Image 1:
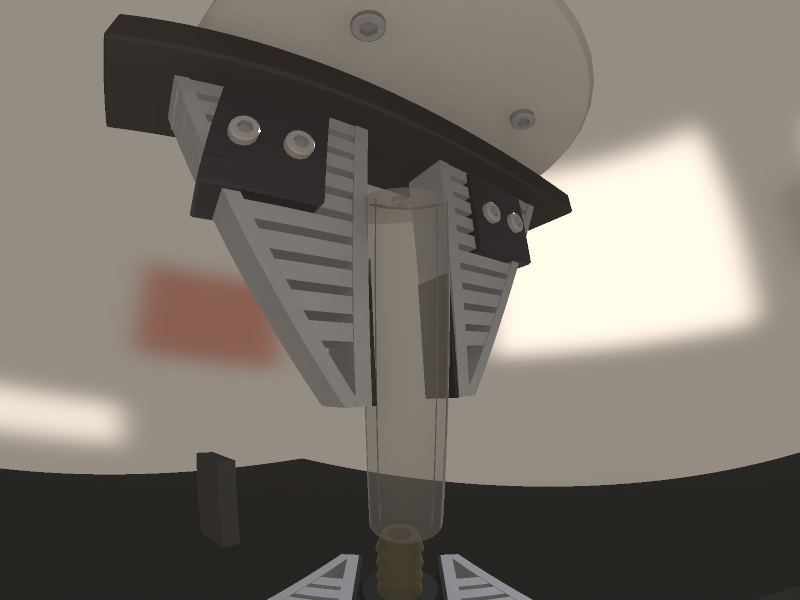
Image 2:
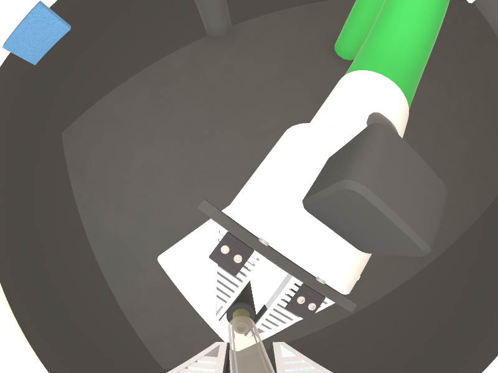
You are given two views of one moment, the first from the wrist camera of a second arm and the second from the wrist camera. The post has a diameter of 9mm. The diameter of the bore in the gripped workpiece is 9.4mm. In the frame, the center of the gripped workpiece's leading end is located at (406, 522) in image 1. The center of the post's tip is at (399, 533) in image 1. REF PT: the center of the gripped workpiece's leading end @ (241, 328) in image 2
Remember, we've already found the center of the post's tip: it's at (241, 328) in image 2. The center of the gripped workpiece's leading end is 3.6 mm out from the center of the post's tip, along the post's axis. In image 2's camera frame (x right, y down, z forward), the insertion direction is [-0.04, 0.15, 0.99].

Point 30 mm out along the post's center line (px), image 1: (399, 377)
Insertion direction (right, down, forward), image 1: [0.00, 1.00, -0.08]
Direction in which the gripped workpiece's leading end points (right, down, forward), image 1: [0.00, 1.00, 0.03]
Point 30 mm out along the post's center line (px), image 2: (242, 364)
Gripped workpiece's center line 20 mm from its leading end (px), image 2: (246, 347)
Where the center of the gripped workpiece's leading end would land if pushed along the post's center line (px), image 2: (241, 324)
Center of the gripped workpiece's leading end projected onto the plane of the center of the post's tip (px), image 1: (405, 538)
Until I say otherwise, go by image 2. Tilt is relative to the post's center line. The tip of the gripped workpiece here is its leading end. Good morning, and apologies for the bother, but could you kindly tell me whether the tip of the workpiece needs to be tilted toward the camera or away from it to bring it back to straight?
Toward
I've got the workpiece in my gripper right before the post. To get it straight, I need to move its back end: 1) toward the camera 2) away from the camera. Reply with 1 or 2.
2
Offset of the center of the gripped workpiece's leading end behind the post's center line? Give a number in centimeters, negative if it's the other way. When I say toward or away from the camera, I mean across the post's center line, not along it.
-0.2
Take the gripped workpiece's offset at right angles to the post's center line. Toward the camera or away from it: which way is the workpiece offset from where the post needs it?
Toward
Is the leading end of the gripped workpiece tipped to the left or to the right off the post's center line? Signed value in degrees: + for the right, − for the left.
-4
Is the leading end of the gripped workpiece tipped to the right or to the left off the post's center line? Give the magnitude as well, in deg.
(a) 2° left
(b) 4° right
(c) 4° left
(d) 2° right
c
